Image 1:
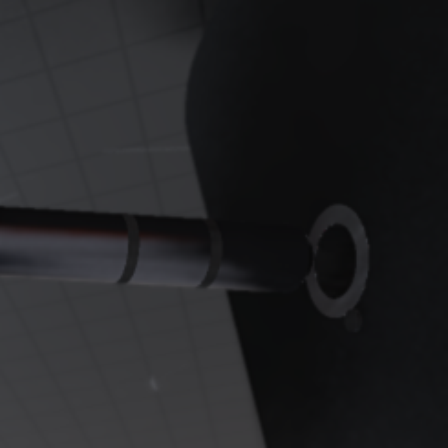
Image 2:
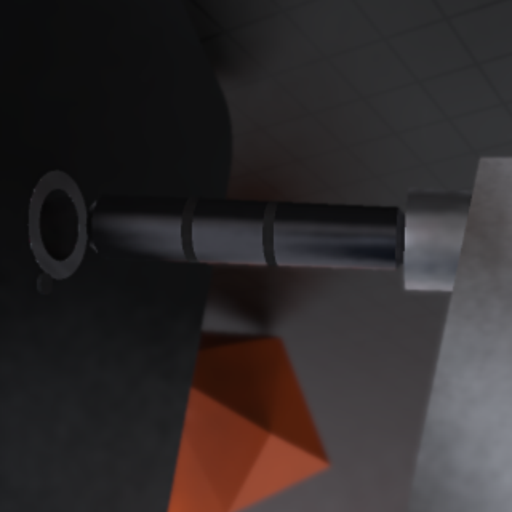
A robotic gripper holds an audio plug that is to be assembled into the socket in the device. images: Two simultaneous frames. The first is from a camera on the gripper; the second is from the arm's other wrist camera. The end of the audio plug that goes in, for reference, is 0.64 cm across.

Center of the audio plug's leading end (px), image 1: (299, 258)
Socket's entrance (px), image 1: (335, 261)
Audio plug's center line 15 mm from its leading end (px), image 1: (141, 249)
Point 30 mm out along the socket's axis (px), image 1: (13, 254)
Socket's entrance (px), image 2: (59, 225)
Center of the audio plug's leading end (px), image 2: (96, 225)
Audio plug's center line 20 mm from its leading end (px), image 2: (306, 234)
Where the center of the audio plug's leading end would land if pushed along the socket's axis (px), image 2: (60, 225)
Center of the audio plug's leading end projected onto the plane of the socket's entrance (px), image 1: (335, 259)

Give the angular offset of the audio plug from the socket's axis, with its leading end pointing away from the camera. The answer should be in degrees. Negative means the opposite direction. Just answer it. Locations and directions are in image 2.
-3

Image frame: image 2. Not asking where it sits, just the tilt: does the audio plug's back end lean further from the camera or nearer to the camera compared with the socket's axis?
Further

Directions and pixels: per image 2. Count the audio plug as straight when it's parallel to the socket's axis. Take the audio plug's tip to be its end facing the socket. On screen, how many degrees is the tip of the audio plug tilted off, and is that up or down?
2°, up

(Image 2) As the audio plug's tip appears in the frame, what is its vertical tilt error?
Tip tilted up

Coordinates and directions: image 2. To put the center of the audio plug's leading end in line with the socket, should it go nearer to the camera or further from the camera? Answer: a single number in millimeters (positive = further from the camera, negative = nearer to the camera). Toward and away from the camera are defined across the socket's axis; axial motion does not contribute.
0

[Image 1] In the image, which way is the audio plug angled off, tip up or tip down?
Tip down

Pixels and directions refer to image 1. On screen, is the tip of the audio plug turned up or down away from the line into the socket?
down
